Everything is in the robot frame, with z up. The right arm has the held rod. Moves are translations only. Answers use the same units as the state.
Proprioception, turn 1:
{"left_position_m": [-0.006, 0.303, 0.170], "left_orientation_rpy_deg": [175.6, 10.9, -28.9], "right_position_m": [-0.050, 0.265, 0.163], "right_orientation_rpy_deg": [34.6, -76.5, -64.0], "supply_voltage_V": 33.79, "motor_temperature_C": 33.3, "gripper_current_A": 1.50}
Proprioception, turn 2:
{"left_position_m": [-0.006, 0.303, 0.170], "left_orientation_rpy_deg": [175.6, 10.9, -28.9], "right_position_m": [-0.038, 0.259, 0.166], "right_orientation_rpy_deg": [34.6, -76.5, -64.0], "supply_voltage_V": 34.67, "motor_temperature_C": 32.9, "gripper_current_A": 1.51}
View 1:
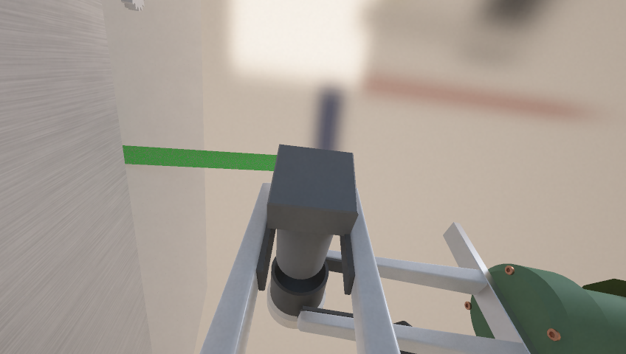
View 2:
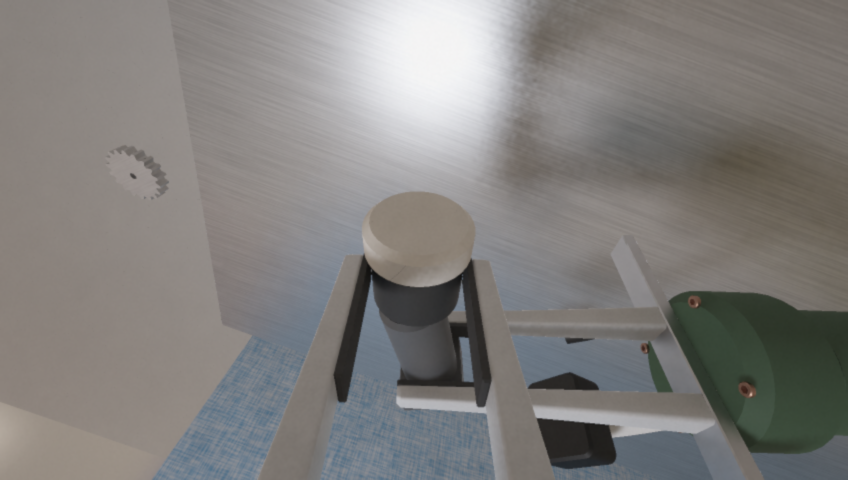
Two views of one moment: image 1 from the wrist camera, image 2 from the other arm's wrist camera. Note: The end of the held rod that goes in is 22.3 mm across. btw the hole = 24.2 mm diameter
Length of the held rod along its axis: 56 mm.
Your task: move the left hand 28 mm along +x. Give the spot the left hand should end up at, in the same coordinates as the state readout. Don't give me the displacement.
[0.022, 0.303, 0.170]
